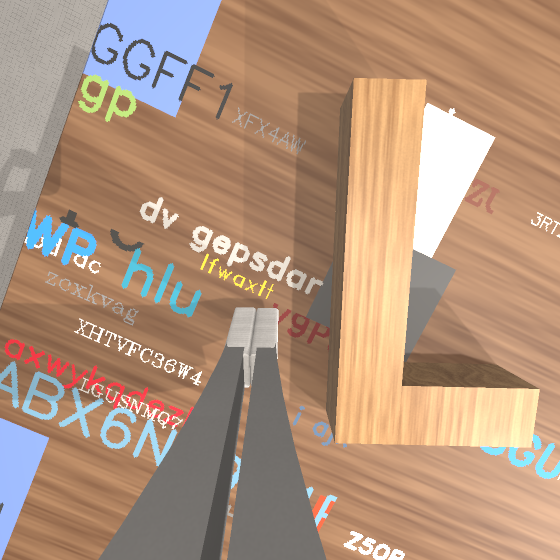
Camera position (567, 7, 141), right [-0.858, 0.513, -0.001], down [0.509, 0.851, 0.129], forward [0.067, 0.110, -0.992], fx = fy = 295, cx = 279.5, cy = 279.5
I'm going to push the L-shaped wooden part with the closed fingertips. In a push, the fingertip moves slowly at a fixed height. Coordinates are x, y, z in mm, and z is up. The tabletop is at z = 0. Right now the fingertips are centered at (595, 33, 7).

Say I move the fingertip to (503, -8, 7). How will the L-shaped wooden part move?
It slides, and turns clockwise by about 15° (seen from above).
